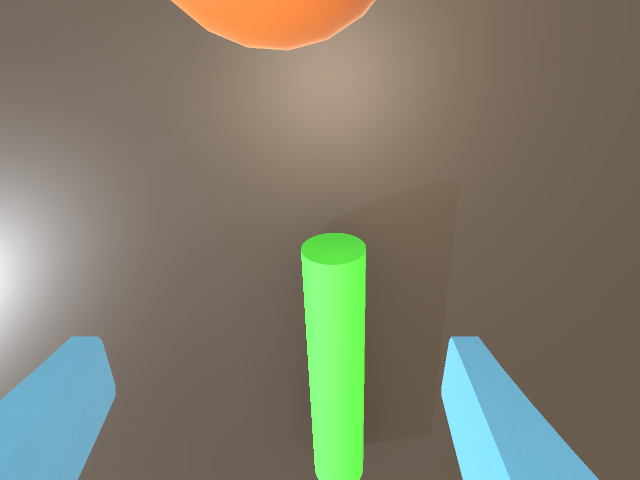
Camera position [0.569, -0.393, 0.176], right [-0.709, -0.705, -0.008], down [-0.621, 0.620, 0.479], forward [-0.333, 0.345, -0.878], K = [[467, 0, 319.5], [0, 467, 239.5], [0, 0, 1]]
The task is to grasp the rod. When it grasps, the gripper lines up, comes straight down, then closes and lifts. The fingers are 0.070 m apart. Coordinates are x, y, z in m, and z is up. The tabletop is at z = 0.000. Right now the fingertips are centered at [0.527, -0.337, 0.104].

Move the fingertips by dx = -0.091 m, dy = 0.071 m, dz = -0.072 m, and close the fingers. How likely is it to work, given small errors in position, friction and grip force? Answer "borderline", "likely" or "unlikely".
unlikely

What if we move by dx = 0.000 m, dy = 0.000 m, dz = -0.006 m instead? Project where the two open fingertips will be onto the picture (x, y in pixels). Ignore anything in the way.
[120, 343] and [438, 343]

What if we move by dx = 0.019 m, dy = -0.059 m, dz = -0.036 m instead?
[248, 57] and [568, 56]

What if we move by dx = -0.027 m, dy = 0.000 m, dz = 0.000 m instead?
[211, 427] and [519, 427]

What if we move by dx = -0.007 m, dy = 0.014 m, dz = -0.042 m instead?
[159, 302] and [390, 302]

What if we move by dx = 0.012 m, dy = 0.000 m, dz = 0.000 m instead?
[59, 333] and [409, 333]
